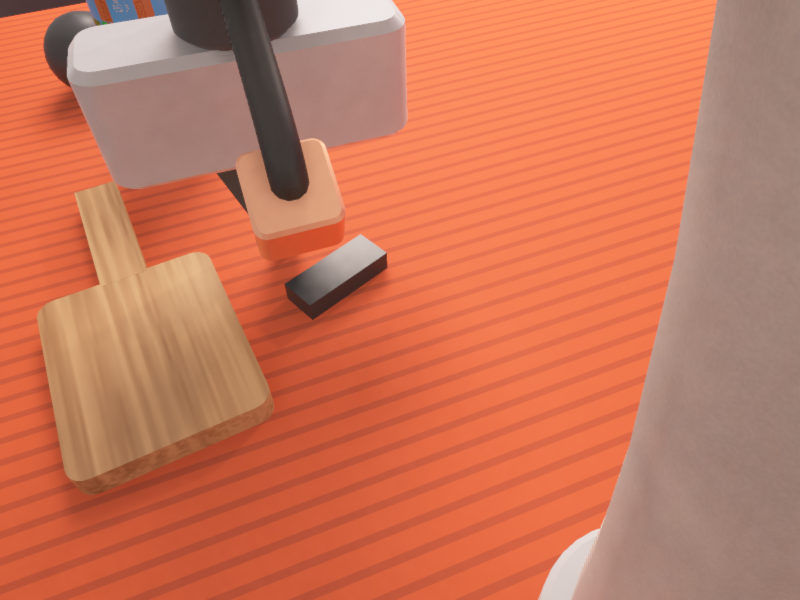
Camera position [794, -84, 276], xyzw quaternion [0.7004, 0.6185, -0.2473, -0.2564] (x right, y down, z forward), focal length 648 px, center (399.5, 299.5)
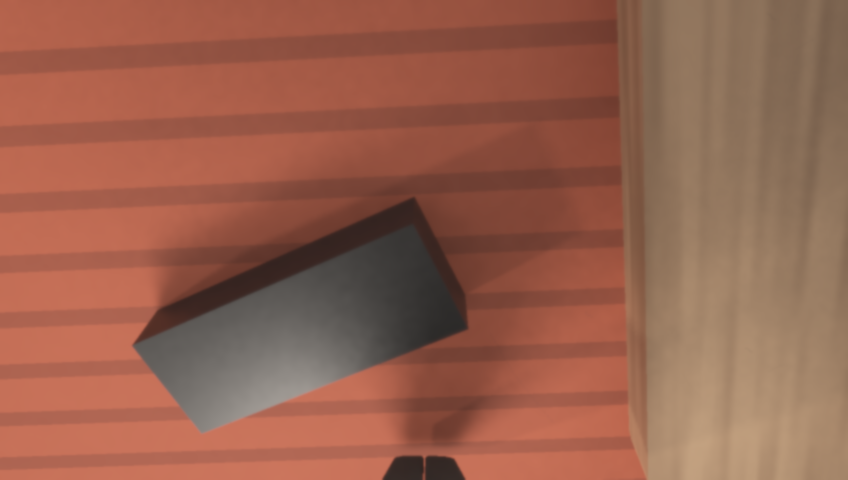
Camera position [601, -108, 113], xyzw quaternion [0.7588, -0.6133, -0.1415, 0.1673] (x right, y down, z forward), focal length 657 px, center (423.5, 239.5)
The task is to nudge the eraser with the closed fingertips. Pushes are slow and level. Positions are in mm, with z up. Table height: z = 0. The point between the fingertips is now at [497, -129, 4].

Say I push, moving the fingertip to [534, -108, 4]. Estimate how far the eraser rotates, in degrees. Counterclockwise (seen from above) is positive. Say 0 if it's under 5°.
20
